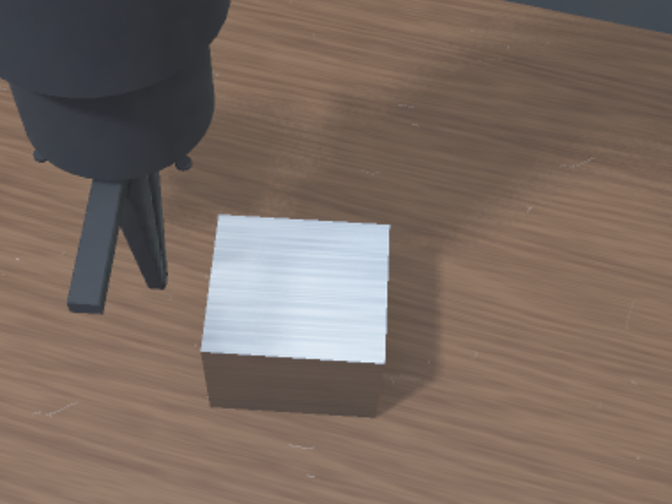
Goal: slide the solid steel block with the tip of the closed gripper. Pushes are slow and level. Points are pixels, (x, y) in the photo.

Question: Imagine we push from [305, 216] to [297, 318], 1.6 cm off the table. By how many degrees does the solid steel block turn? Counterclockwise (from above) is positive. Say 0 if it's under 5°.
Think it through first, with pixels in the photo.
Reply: In the photo, it goes mostly down.
The center of mass is at [298, 317]. Projected to the push's height, it's at [298, 327].
The push's line passes through the center of mass.
Pushing down, through the center of mass, slides it with almost no turn.
Answer: 0
